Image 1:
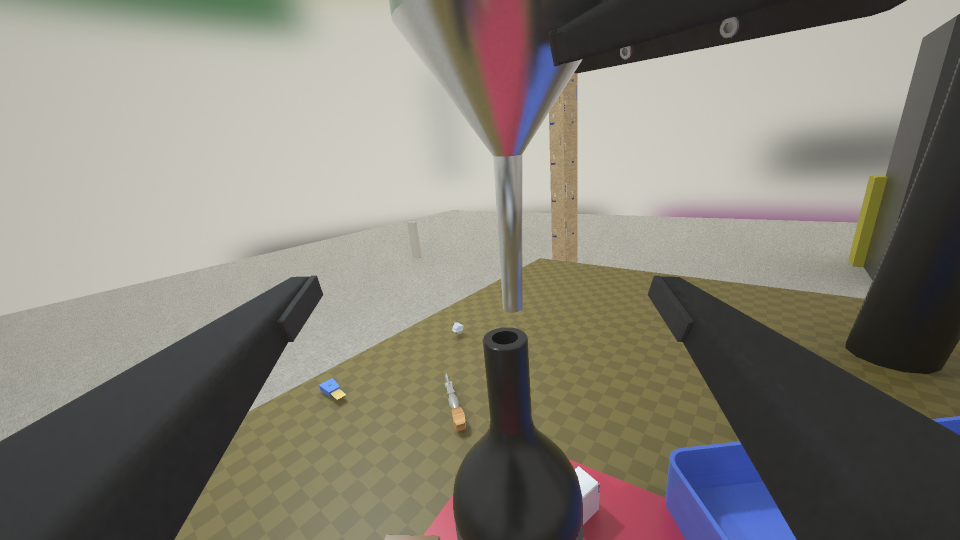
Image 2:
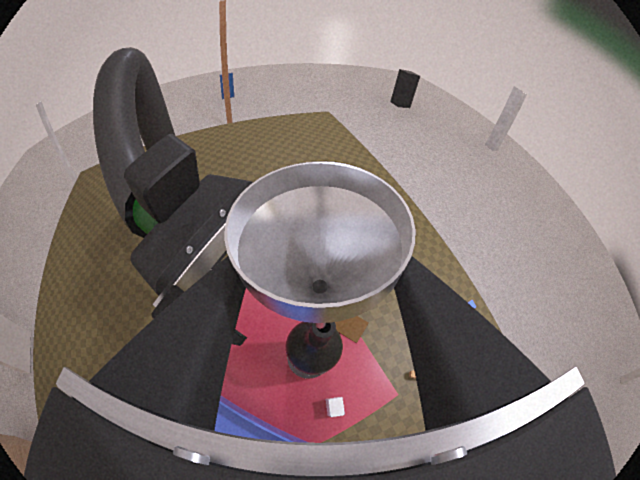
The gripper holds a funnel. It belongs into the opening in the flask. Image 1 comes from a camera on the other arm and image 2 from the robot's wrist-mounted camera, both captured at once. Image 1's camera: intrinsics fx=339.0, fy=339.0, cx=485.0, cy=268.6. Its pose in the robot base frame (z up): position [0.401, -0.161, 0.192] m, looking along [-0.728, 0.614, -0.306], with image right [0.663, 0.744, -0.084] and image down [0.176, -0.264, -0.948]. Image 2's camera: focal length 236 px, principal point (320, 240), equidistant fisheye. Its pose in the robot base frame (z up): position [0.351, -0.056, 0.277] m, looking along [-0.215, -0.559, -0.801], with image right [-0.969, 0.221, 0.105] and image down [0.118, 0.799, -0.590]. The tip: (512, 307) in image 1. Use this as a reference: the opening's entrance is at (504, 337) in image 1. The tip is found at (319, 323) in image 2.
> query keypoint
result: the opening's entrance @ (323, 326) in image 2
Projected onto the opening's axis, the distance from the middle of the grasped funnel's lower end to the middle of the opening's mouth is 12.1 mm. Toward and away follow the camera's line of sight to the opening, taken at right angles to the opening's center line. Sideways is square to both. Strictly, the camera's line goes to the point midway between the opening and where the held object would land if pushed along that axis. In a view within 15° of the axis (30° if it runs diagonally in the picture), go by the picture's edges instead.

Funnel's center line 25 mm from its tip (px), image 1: (510, 233)
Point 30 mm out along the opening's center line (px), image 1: (498, 252)
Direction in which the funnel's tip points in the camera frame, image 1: [0.06, 0.91, 0.41]
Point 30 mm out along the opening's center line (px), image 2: (331, 310)
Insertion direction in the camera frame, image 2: [-0.11, 0.59, 0.80]
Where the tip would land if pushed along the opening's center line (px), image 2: (317, 328)
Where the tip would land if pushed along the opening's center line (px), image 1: (514, 340)
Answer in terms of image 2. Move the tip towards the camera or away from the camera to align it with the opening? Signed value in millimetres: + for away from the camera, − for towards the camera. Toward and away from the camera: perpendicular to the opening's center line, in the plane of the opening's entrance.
3
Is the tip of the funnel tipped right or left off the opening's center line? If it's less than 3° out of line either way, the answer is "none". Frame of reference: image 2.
Right
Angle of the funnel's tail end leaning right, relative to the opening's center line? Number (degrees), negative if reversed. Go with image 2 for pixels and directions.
-6
